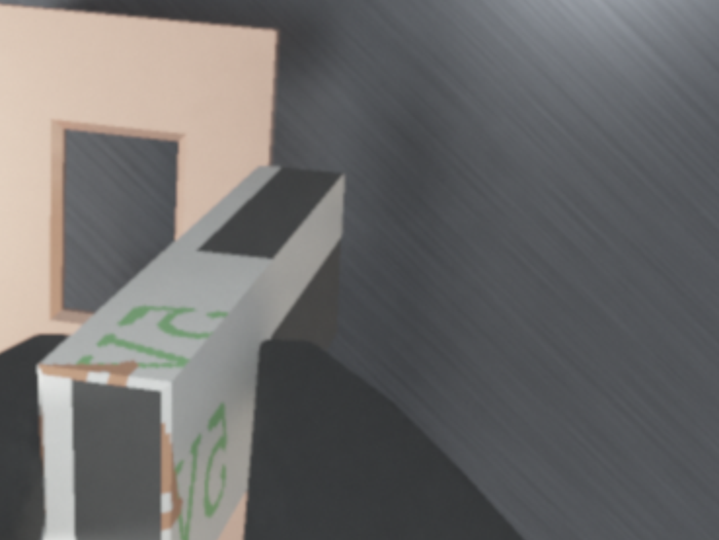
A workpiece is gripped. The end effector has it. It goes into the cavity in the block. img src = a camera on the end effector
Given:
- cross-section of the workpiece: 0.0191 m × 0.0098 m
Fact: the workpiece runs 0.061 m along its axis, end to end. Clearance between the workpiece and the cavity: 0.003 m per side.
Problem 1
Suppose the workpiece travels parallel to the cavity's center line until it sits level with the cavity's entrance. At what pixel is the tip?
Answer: (329, 213)
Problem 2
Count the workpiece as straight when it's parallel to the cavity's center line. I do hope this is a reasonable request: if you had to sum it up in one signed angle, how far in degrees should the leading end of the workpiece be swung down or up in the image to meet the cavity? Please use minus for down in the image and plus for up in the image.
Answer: -2°
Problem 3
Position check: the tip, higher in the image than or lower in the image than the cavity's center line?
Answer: Higher
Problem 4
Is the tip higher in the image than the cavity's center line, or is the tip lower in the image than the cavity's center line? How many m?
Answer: Higher, 0.0038 m
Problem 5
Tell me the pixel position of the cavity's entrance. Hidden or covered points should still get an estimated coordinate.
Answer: (115, 230)
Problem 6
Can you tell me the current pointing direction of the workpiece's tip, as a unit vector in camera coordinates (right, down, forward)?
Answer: [0.22, -0.31, 0.93]
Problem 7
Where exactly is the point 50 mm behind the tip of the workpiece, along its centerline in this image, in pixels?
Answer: (155, 433)
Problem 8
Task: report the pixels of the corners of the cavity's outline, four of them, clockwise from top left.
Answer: (59, 129), (176, 142), (170, 328), (58, 312)
